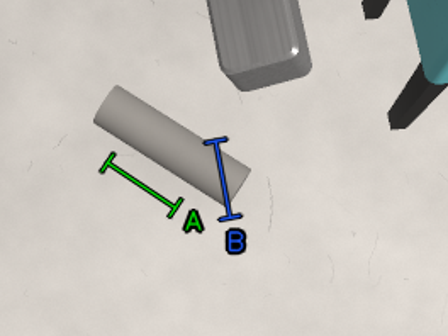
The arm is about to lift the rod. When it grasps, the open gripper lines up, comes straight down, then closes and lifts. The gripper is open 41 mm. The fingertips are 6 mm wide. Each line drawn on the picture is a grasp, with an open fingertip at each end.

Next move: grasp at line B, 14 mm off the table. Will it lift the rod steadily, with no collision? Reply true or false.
false
